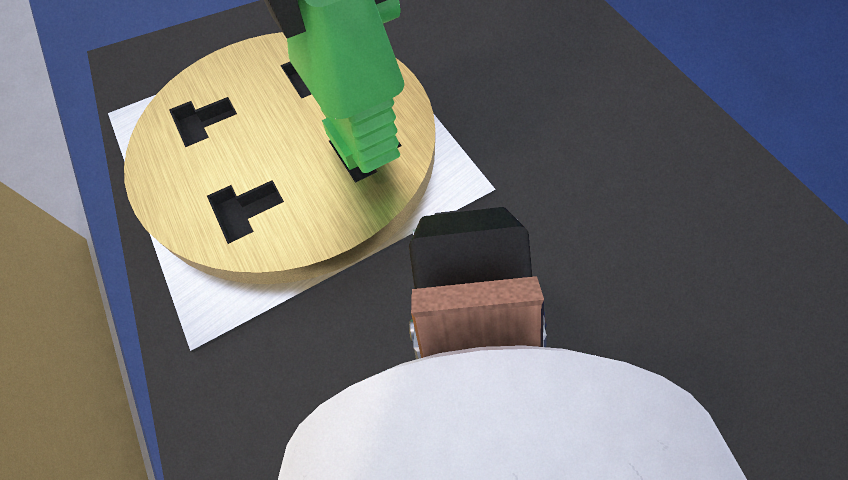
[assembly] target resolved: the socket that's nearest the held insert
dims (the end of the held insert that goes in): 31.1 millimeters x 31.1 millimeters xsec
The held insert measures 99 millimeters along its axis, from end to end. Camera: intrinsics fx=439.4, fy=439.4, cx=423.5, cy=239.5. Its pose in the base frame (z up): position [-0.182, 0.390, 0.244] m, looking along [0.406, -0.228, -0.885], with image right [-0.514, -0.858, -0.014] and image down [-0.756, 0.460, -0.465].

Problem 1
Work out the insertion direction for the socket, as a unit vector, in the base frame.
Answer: [0.00, 0.00, -1.00]
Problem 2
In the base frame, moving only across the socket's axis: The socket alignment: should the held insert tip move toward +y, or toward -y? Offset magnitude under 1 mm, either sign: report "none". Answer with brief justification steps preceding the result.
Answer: Move to the right ≈ 3.3 mm, along [-0.32, -0.95, 0.00]
Move further from the camera ≈ -0.2 mm, along [0.95, -0.32, 0.00]
y: 3.3 × -0.95 + -0.2 × -0.32 = -3.1 mm
Answer: -y
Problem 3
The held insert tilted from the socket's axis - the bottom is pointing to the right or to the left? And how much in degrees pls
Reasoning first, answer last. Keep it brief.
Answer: Bottom at (361, 141)
50 mm back along its center line: (346, 74)
If it were straight, that would be at (347, 74)
The difference has a component of 1.1 px to the left
At about 2.05 px/mm, that's 1.1 / 2.05 = 0.5 mm
Its tail end leans asin(0.5 / 50) = 1° that way, so its bottom points to the right
Answer: Right, 1°
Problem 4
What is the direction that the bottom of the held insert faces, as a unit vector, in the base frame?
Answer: [0.00, -0.01, -1.00]
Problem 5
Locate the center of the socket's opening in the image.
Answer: (368, 148)
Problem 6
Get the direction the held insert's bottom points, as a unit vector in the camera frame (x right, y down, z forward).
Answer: [0.03, 0.46, 0.89]
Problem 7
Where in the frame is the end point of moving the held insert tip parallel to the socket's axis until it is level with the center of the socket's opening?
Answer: (363, 149)
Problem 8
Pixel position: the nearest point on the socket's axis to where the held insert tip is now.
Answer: (367, 141)
